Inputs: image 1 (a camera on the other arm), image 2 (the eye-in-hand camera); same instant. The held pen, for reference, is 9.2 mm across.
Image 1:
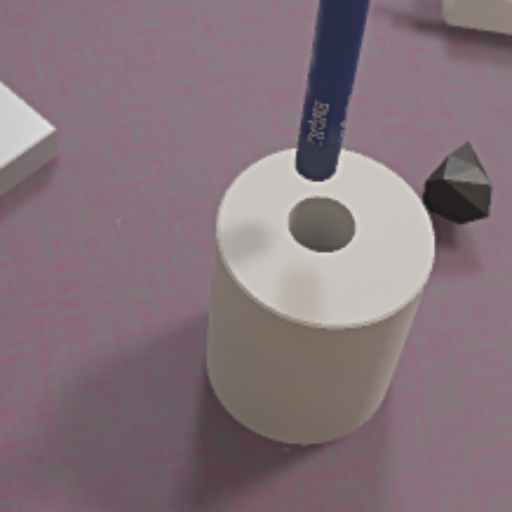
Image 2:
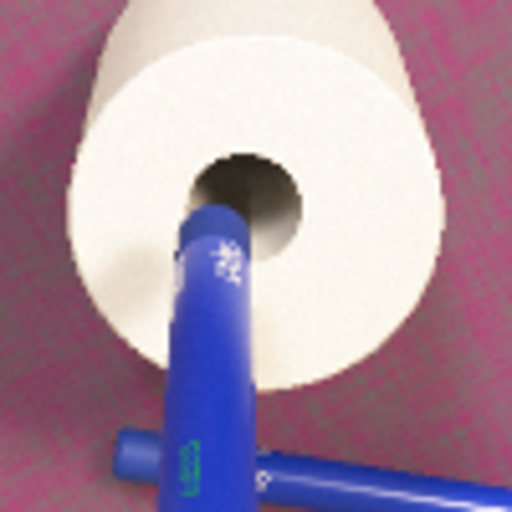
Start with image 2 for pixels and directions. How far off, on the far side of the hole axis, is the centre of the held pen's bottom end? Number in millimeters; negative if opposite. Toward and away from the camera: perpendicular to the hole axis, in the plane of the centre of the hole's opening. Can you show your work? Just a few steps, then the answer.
Image 2: leading end at (213, 237), hole at (244, 209)
Image 1: leading end at (315, 167), hole at (321, 224)
Let g be the gap along the axis, d the offset away from image 2's camera, and s the offset to the right in image 2
s ≈ -3.9 mm
In image 2 it looks 3.3 mm out along the axis: 0.31 g + 0.95 d + 0.02 s = 3.3
In image 1 it looks 11.6 mm out along the axis: 0.59 g - 0.81 d - 0.06 s = 11.6
Solving: g = 16.7 mm, d = -1.9 mm
Final answer: -1.9
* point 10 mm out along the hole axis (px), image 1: (327, 197)
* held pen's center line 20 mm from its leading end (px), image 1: (326, 107)
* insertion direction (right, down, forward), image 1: [0.00, 0.42, 0.91]
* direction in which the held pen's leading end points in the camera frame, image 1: [0.00, 0.42, 0.91]
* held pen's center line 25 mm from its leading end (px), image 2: (211, 309)
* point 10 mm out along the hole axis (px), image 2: (244, 234)
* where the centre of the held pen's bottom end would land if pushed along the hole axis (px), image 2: (214, 196)
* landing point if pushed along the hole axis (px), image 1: (307, 213)
